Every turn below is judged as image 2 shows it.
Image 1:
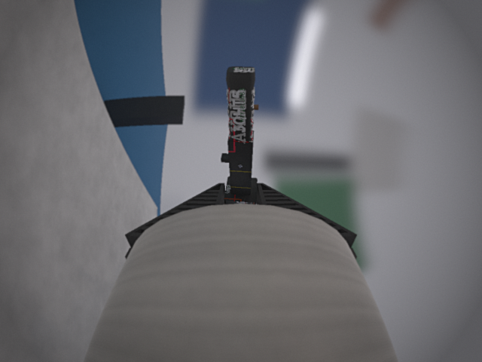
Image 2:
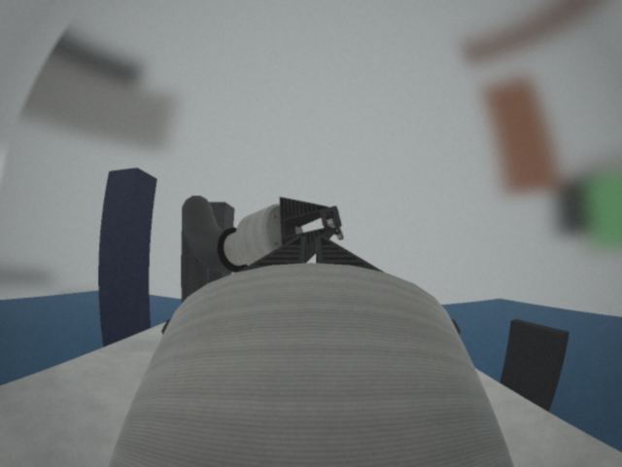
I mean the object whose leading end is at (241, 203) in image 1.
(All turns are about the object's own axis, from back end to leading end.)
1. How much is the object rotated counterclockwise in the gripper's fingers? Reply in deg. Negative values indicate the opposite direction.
+5

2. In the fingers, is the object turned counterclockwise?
yes
